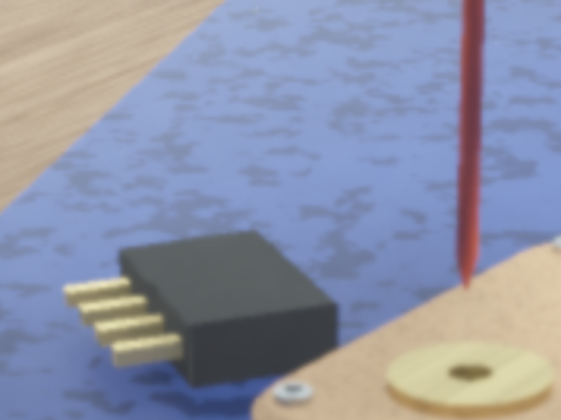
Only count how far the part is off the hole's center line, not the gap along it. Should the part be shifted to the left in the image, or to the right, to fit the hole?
It should be shifted to the right.
